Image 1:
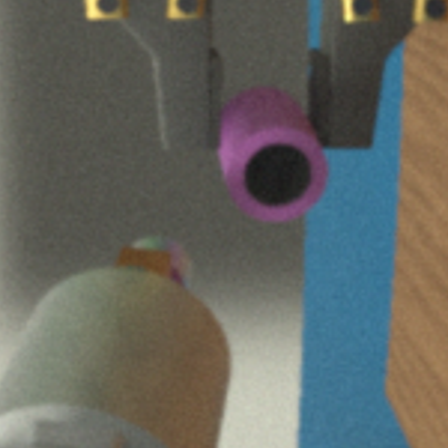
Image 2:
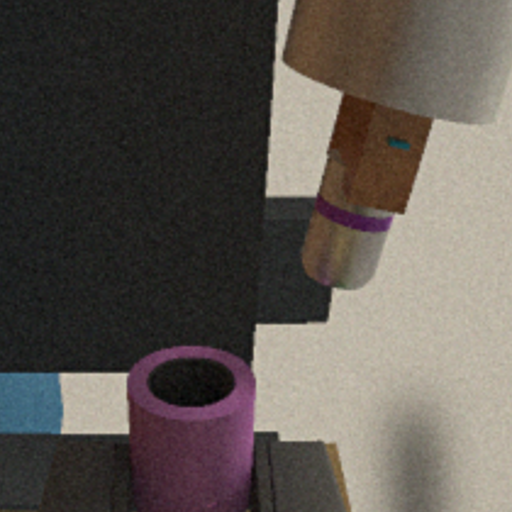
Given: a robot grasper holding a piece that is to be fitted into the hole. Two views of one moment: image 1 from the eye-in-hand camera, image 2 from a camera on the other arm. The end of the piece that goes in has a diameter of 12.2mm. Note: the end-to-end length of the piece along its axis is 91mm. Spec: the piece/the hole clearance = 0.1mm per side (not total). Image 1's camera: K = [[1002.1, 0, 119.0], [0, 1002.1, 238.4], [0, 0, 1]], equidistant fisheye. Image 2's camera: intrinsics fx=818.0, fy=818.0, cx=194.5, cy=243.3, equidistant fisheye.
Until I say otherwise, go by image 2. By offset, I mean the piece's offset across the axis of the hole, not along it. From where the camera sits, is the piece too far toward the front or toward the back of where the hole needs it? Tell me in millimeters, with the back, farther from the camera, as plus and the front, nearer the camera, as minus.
+14.2 mm
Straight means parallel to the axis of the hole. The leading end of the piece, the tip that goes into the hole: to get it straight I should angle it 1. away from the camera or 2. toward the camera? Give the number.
1
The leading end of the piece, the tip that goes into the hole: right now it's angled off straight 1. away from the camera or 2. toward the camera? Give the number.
2
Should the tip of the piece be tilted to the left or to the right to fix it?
The tip should be tilted to the right.
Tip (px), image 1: [160, 261]
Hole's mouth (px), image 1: [277, 175]
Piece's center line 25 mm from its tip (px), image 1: [135, 336]
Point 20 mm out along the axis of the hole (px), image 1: [294, 222]
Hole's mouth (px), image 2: [191, 380]
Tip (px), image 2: [334, 274]
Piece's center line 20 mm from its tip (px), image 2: [369, 156]
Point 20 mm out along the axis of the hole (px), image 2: [191, 262]
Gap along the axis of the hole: 11.9 mm
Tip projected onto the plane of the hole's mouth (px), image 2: [328, 338]
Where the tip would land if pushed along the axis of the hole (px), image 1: [157, 231]
